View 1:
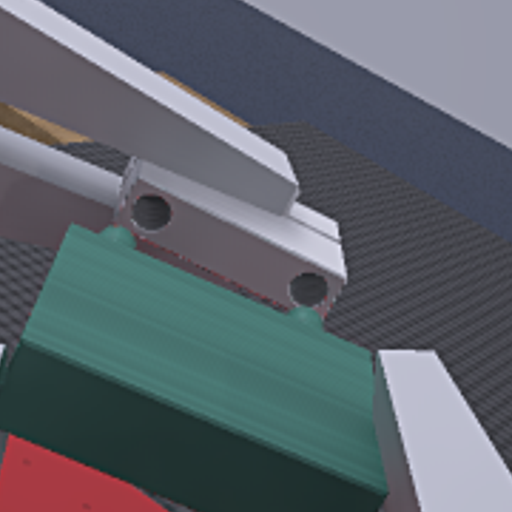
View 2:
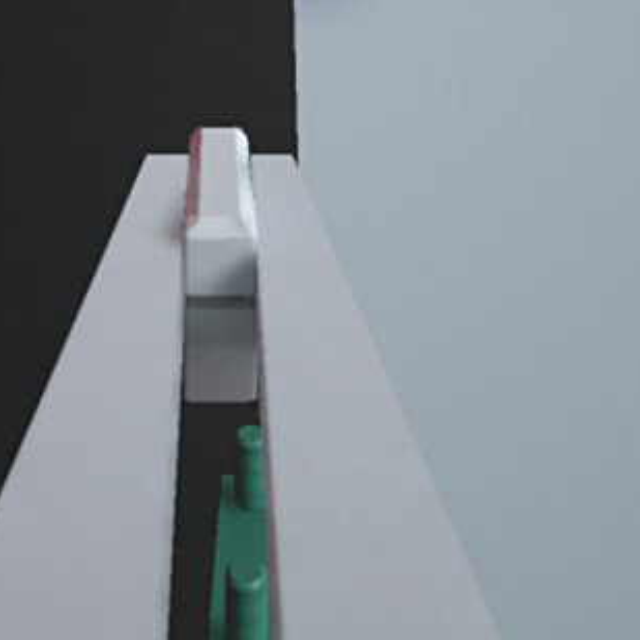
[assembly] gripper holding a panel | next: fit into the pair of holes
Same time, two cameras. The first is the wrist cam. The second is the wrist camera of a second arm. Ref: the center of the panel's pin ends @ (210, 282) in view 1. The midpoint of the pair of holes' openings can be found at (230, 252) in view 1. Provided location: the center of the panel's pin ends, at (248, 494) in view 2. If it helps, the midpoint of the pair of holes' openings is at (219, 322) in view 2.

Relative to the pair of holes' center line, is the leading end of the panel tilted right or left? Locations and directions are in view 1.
right
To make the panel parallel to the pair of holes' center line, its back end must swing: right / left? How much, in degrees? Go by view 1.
2.1° right
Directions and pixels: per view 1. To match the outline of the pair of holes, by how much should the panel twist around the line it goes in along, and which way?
Clockwise, 3.8°.
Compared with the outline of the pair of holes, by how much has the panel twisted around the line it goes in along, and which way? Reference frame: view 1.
Anticlockwise, 3.8°.
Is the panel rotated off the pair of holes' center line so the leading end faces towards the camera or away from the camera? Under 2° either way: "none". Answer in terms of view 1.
none
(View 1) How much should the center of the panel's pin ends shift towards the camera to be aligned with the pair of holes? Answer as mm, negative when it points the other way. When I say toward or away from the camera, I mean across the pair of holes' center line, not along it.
-6
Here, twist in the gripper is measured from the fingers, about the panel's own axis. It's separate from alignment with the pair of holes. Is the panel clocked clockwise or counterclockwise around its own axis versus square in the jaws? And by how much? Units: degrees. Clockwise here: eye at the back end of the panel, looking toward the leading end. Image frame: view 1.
22.5° clockwise
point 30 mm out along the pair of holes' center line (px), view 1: (228, 347)
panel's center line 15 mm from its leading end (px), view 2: (248, 593)
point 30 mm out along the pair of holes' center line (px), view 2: (219, 511)
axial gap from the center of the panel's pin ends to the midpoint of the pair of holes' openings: 23 mm
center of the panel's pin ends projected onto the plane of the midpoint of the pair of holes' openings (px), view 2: (249, 342)
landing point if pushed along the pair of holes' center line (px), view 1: (213, 215)
